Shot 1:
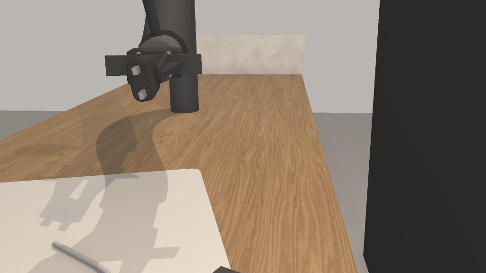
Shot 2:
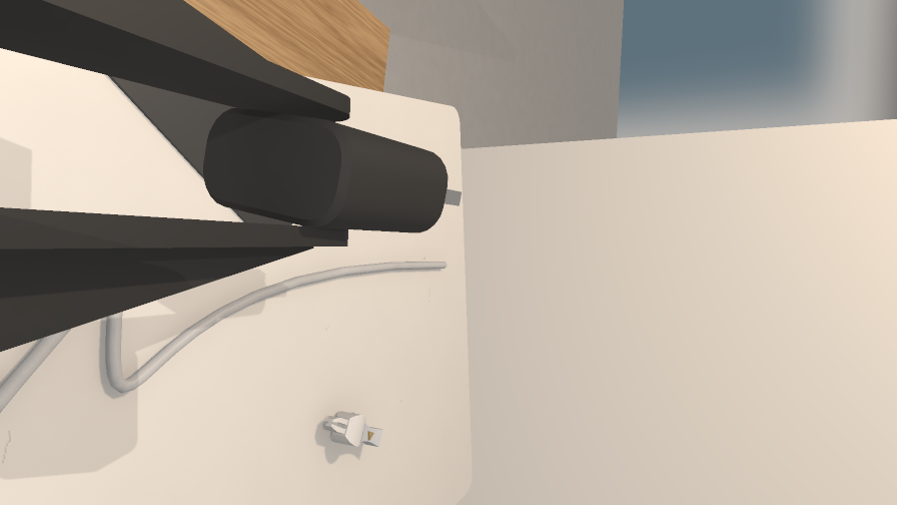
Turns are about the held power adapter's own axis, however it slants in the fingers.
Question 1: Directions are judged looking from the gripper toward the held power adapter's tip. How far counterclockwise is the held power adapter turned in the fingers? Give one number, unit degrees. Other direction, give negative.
-11
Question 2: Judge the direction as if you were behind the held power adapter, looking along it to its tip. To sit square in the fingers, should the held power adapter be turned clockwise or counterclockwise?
counterclockwise
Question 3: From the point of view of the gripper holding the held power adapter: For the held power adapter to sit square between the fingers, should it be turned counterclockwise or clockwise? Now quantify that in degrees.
11° counterclockwise
